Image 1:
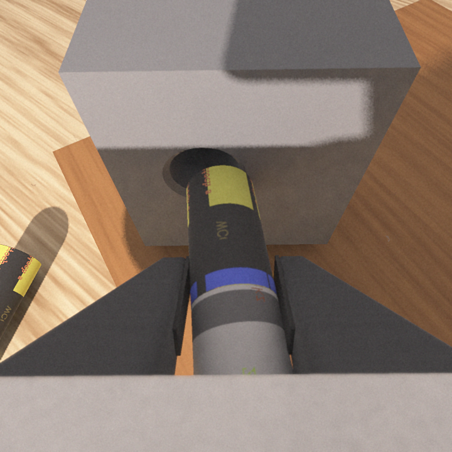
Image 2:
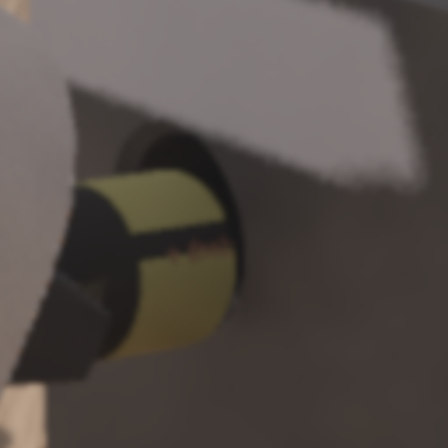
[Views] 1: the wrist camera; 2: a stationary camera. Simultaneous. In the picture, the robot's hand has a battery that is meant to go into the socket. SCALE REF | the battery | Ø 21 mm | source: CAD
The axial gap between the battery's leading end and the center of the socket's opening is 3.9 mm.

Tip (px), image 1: (219, 190)
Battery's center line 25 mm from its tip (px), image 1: (228, 256)
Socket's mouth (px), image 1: (204, 176)
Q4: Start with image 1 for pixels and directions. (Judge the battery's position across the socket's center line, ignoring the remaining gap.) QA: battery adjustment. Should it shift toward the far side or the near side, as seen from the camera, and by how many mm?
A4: Near side, 1.5 mm
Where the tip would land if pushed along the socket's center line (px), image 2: (201, 250)
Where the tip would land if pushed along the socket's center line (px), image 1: (219, 180)
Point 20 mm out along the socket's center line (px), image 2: (42, 265)
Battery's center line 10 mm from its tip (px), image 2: (114, 267)
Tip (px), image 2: (175, 258)
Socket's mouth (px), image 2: (177, 226)
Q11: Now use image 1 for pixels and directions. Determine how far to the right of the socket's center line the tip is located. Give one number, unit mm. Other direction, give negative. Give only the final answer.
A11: 4.8
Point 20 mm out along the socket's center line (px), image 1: (202, 232)
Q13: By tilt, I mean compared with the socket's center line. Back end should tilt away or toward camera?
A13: away
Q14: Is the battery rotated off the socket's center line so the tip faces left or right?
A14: Left
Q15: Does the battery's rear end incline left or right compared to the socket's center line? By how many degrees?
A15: 5° right
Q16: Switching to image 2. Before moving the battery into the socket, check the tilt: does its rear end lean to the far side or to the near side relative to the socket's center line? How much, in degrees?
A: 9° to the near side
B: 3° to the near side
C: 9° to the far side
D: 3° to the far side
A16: A
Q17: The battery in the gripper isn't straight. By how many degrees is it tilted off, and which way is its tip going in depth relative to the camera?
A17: 9°, tip away from the camera
